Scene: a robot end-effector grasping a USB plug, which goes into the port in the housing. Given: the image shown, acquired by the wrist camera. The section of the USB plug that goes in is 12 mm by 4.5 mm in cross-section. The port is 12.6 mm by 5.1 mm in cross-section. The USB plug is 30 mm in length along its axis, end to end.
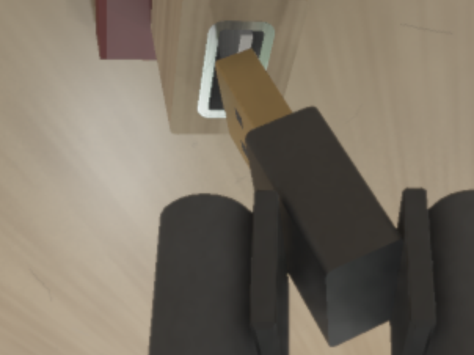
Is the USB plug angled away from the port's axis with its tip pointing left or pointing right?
Left
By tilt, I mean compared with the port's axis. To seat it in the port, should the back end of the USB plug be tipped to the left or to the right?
left
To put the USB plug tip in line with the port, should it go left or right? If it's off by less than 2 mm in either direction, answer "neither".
neither
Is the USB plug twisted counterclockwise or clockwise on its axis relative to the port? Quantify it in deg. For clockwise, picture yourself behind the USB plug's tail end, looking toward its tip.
Counterclockwise, 15°
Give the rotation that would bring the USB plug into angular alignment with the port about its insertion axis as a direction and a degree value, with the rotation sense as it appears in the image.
clockwise 15 deg
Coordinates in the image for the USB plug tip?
[239, 92]
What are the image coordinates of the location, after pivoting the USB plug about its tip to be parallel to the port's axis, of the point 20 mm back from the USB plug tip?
[274, 238]
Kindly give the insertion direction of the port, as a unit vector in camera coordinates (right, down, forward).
[-0.23, -0.89, 0.40]
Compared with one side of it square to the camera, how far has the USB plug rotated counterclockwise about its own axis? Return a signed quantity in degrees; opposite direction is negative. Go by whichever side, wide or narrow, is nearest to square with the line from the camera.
-15
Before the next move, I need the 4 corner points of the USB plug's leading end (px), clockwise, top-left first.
[213, 60], [251, 45], [262, 121], [228, 134]
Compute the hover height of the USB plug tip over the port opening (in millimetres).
3.1 mm
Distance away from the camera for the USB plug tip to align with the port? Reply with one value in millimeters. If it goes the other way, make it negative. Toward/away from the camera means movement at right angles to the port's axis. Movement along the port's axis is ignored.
0.0
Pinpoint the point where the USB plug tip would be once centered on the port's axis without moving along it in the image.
[239, 92]
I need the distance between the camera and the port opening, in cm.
9.3 cm
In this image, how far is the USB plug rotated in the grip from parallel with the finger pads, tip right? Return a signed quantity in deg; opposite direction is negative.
-26
